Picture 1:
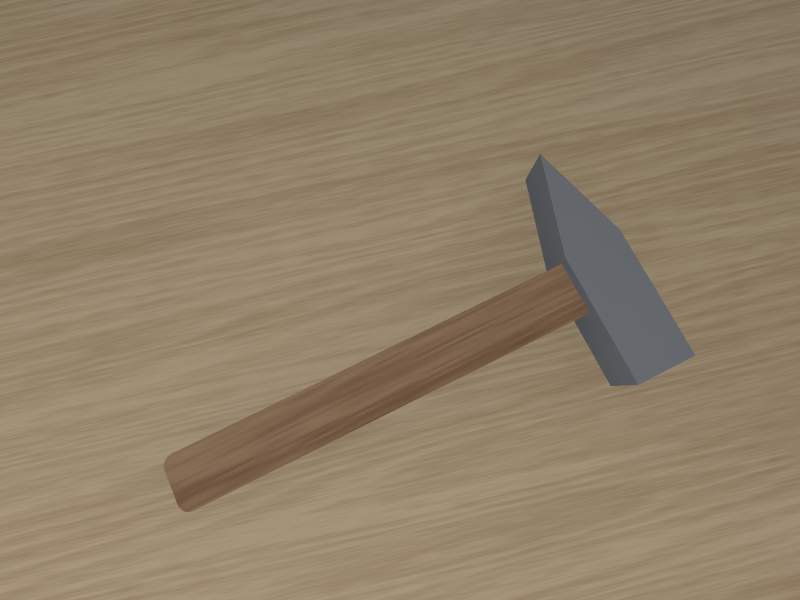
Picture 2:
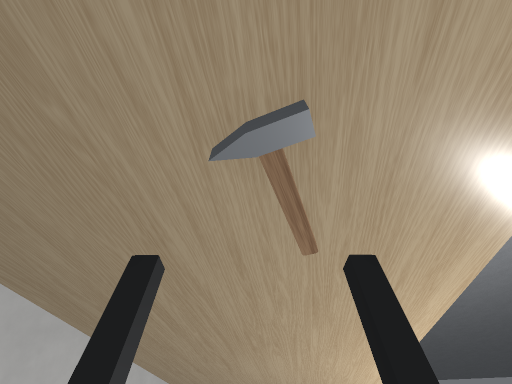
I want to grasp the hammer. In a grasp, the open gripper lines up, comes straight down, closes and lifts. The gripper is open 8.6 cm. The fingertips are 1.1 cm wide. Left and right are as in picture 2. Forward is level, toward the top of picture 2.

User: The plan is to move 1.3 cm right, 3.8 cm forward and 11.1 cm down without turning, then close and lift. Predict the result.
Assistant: It slips out as the fingers close.
